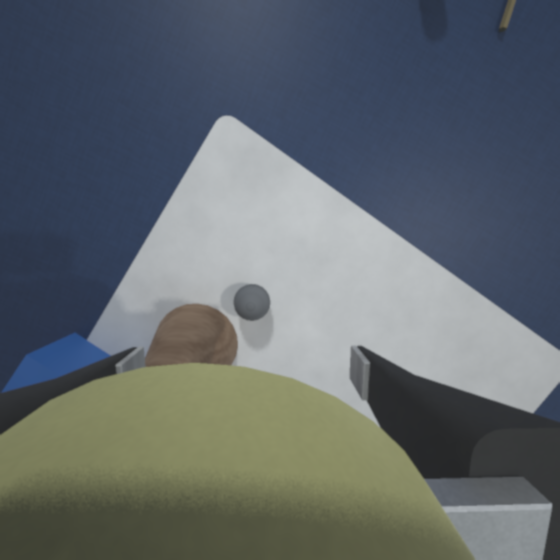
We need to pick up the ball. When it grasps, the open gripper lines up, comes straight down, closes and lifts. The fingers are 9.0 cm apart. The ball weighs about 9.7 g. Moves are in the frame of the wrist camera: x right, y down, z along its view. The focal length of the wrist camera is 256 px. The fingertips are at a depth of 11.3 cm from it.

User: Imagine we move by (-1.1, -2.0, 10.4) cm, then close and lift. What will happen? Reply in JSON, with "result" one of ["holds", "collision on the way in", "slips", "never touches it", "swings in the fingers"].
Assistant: {"result": "holds"}

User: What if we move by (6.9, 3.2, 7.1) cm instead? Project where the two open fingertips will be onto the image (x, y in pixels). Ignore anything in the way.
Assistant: (295, 376) and (419, 374)

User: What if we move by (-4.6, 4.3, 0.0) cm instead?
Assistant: (41, 461) and (247, 457)
